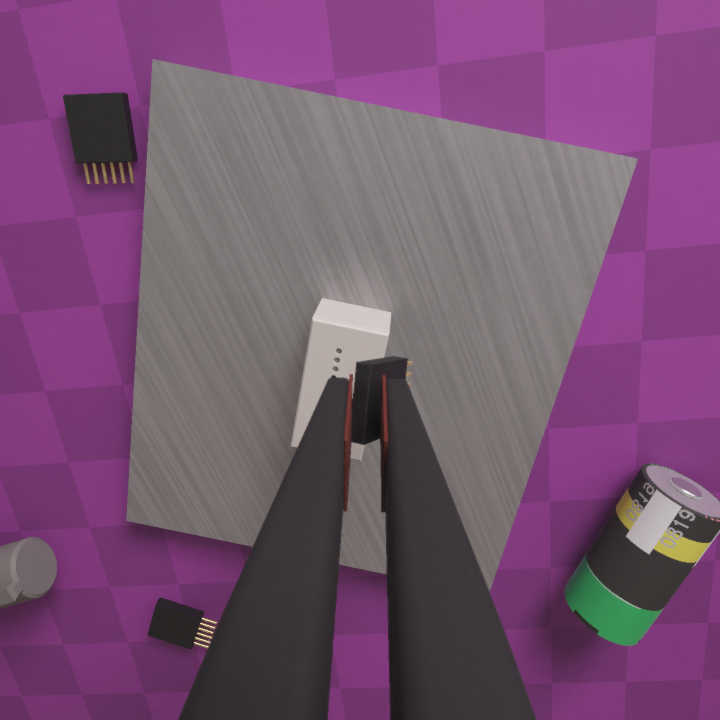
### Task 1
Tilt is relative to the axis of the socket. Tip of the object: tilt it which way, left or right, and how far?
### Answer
27° to the left
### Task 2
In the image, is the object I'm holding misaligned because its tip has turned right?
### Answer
Yes
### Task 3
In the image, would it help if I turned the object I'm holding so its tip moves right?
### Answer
No
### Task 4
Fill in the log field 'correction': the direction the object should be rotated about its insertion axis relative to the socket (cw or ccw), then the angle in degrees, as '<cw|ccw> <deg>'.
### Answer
cw 9
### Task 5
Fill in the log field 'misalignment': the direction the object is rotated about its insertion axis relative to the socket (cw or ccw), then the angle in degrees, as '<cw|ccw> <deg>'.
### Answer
ccw 9
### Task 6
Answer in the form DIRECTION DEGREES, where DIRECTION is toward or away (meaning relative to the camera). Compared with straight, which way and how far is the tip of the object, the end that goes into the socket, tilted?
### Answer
away 12
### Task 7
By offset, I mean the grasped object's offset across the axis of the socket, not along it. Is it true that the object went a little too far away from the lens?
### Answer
No
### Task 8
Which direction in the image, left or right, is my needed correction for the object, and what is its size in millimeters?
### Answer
Left, 18 mm
